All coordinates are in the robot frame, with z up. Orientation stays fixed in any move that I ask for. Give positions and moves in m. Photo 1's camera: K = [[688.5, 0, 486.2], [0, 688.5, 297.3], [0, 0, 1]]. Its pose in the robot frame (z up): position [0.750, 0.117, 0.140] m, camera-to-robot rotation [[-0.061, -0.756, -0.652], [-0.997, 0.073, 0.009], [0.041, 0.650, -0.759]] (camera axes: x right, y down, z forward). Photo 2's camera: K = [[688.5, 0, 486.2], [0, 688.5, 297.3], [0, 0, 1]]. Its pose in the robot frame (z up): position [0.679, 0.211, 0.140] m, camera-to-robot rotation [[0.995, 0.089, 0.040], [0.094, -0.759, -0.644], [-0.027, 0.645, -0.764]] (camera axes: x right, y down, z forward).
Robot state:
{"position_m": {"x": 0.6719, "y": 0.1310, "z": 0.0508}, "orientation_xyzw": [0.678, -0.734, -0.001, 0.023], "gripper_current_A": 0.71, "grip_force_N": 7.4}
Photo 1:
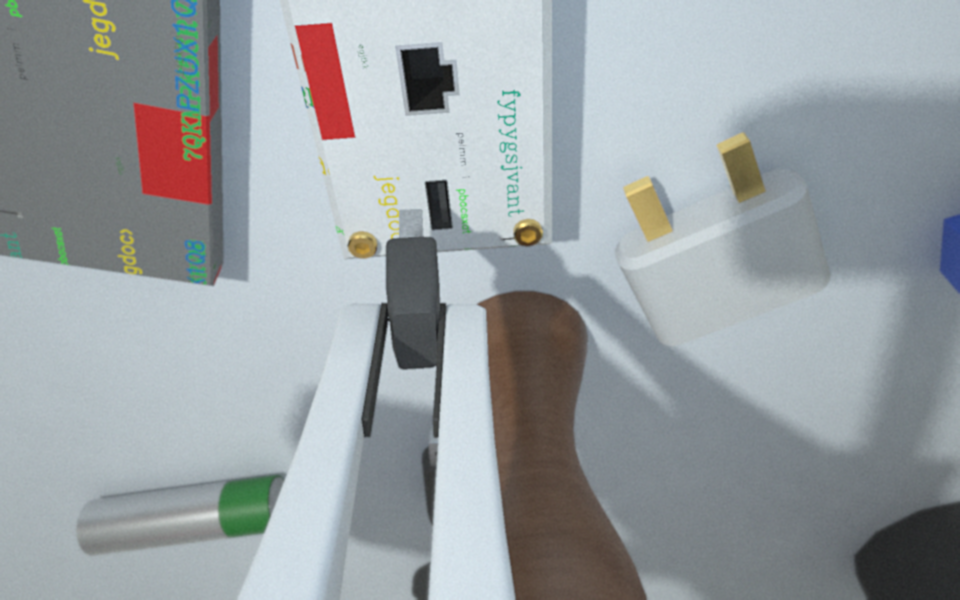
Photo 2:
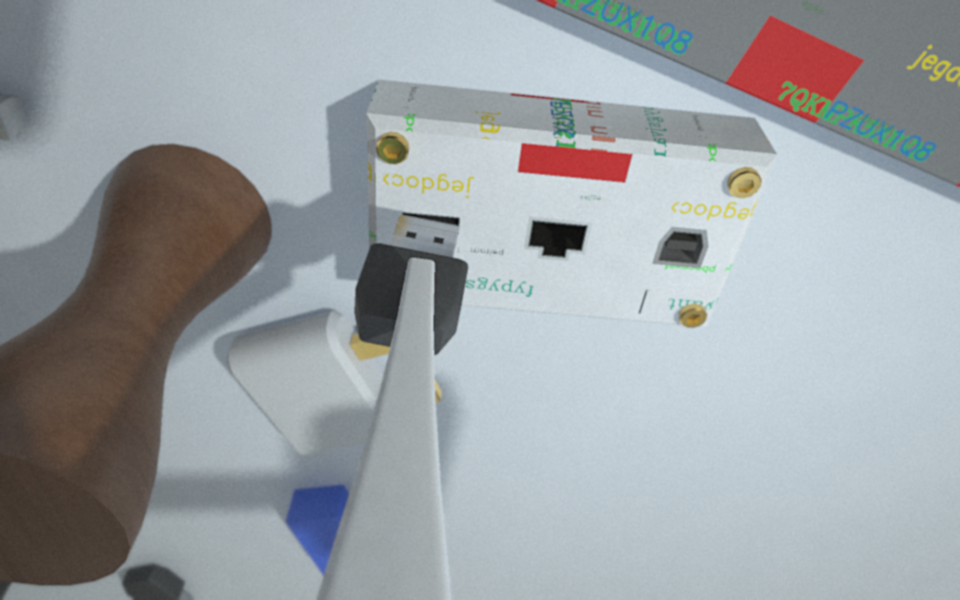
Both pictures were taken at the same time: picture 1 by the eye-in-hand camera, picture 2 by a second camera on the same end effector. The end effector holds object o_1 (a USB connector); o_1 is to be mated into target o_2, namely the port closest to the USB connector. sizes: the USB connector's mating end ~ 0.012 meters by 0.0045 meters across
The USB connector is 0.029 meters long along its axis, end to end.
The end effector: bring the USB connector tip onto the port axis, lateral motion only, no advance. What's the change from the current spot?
{"x": -0.0002, "y": -0.0052, "z": 0.0000}
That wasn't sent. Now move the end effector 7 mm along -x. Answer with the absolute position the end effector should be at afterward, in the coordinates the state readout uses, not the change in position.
{"x": 0.6649, "y": 0.1310, "z": 0.0508}
